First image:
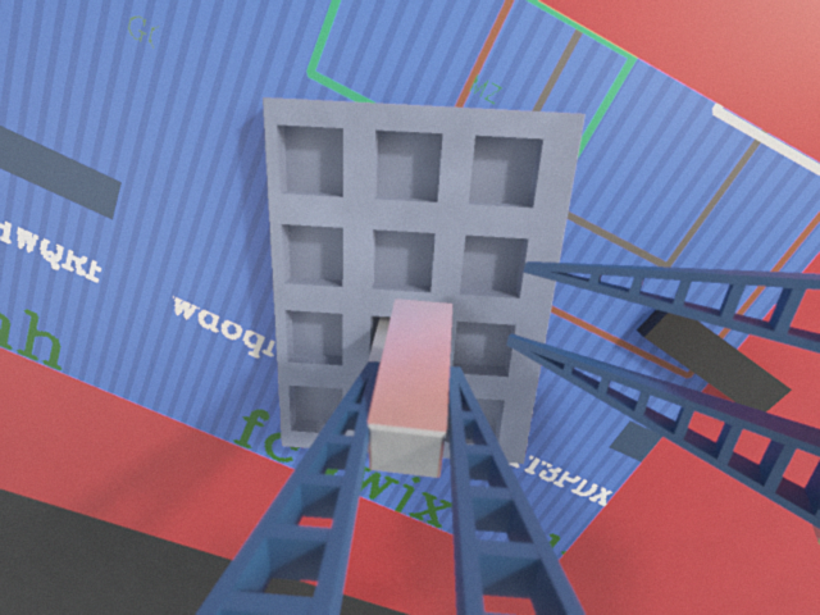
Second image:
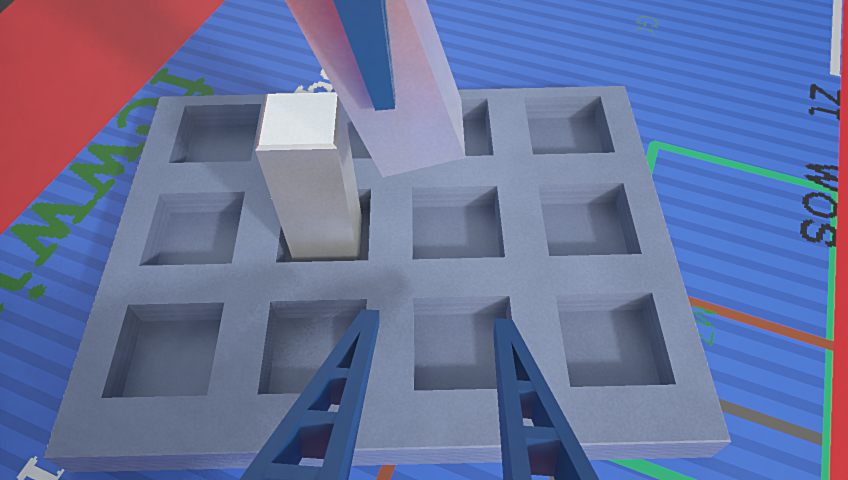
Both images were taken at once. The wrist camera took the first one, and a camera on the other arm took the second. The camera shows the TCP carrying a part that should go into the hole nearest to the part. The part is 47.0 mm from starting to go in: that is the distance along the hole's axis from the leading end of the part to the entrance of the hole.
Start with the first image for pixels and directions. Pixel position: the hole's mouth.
(402, 261)
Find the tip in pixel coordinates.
(422, 321)
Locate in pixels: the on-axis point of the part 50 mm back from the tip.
(407, 435)
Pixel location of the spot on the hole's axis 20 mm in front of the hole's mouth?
(399, 273)
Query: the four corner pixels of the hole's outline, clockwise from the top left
(372, 229), (435, 233), (431, 292), (371, 289)
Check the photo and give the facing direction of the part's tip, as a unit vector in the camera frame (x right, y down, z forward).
[0.11, -0.61, 0.79]
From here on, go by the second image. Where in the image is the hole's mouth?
(456, 221)
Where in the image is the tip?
(424, 140)
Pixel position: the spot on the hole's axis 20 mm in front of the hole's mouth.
(458, 179)
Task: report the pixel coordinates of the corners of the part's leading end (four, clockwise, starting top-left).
(389, 124), (458, 106), (462, 158), (388, 176)
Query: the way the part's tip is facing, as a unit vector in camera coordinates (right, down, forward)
[0.31, 0.58, 0.75]
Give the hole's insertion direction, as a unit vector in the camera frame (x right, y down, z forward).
[0.01, 0.57, 0.82]
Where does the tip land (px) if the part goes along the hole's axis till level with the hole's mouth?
(426, 248)
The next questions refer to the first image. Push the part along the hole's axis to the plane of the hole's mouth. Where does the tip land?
(423, 283)
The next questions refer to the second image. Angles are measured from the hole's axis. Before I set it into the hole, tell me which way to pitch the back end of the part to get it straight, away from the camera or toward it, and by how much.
Toward the camera by 2.2°
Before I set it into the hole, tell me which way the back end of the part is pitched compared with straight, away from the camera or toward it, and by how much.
Away from the camera by 2.2°
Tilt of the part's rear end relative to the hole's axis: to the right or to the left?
Left
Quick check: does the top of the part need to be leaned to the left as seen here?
No.
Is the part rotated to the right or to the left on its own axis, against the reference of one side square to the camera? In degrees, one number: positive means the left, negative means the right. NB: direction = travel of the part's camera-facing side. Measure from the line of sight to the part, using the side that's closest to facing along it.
15.8
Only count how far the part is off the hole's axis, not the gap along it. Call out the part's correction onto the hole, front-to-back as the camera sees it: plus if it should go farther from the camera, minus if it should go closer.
+10.7 mm
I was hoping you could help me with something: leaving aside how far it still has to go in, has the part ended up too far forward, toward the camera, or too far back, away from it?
forward
